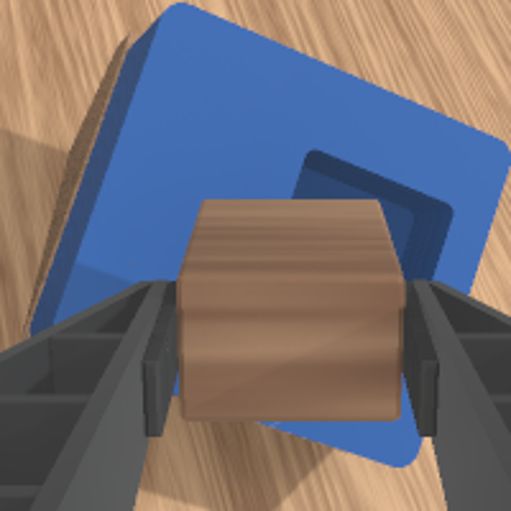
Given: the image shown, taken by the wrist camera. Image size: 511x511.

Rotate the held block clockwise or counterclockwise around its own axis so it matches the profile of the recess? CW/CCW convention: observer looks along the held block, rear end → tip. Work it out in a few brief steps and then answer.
Across its tip, its midline runs from (206, 257) to (374, 257)
Matched to the recess, that would run from (212, 226) to (367, 287)
So it's rolled about 22° counterclockwise
Answer: clockwise
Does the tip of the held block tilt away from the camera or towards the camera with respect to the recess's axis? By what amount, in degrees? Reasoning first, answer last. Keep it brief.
Tip at (290, 257)
30 mm back along its center line: (290, 318)
If it were straight, that would be at (361, 251)
The difference has a component of 70.9 px towards the camera
At about 7.28 px/mm, that's 70.9 / 7.28 = 9.7 mm
Its rear end leans asin(9.7 / 30) = 19° that way, so its tip points away from the camera
Answer: 19° away
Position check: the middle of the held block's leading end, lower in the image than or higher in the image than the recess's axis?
lower
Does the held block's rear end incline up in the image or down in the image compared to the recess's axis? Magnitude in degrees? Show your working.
Tip at (290, 257)
30 mm back along its center line: (290, 318)
If it were straight, that would be at (361, 251)
The difference has a component of 59.0 px down in the image
At about 7.72 px/mm, that's 59.0 / 7.72 = 7.6 mm
Its rear end leans asin(7.6 / 30) = 15° that way, so its tip points up in the image
Answer: 15° down
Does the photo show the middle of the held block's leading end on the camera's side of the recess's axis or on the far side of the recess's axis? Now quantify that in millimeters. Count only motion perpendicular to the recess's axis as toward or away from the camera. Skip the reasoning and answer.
18.7 mm to the camera's side
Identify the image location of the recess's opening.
(365, 232)
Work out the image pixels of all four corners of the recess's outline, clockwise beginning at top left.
(308, 146), (456, 206), (420, 316), (270, 260)
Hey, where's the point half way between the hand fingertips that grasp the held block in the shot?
(290, 312)
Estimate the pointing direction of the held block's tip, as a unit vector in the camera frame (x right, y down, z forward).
[0.00, -0.30, 0.95]
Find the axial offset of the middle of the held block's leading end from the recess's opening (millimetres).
15.2
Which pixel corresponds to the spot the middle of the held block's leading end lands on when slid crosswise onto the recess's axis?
(400, 228)
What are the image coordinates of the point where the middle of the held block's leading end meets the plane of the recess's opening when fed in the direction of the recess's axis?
(262, 259)
